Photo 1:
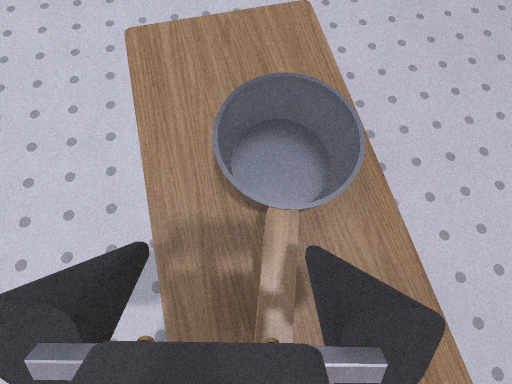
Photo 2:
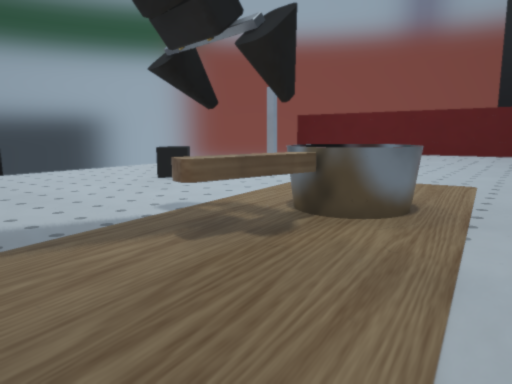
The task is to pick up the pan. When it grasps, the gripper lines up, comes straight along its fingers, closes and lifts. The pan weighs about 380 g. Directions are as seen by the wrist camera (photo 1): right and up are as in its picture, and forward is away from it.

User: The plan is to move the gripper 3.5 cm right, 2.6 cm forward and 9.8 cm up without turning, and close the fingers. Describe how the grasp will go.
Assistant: The fingers miss it, and close on air.

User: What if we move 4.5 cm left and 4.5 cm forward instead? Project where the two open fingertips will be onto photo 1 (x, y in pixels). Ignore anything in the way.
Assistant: (110, 234) and (226, 237)
